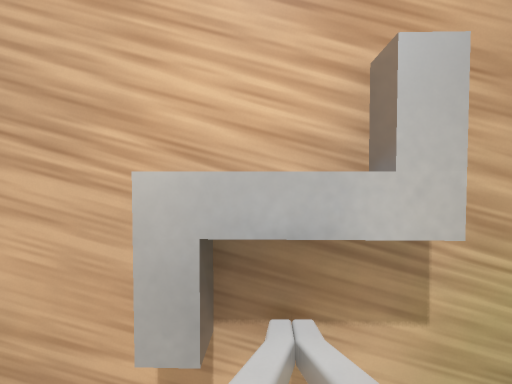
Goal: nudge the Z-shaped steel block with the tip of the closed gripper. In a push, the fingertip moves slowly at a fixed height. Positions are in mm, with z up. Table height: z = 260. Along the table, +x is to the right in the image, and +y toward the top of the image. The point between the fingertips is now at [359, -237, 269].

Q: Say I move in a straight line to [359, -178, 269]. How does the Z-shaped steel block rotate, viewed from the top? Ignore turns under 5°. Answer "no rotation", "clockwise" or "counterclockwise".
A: no rotation
